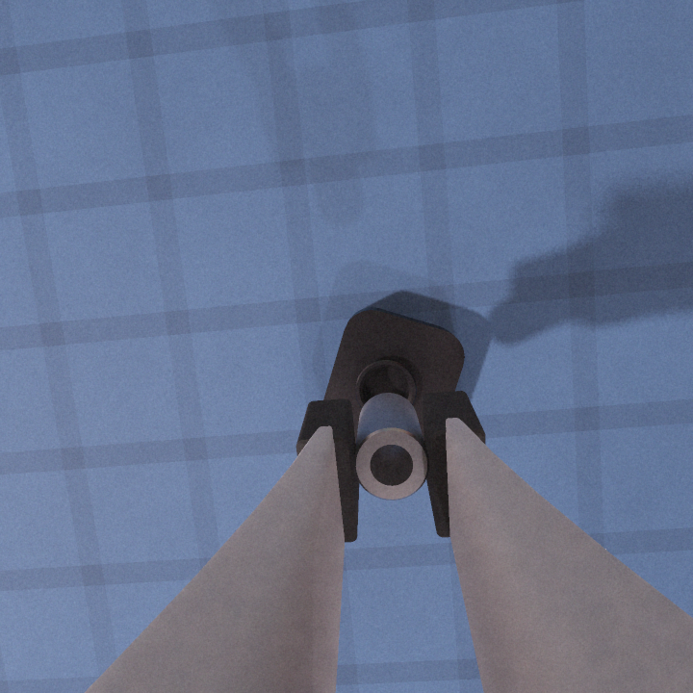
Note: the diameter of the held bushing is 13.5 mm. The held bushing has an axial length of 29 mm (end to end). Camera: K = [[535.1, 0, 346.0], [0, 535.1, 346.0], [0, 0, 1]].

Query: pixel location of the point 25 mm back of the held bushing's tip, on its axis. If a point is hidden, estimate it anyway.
[390, 457]
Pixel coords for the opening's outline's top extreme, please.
[386, 367]
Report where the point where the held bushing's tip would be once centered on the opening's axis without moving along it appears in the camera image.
[388, 421]
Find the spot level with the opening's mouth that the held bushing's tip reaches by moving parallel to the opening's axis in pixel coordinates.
[385, 390]
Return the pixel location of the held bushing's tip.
[388, 421]
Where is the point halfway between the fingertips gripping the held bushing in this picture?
[389, 441]
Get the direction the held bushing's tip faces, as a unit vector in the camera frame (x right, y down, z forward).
[0.06, -0.13, 0.99]
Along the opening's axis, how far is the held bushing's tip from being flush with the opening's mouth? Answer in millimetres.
Hard to tell from nearly end-on: about 20 to 37 mm. A look from the side would help.
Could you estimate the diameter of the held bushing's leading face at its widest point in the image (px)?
58 px
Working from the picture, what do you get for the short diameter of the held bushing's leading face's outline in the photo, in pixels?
56 px
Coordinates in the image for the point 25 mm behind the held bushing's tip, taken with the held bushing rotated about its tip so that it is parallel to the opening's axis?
[390, 458]
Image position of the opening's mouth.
[385, 390]
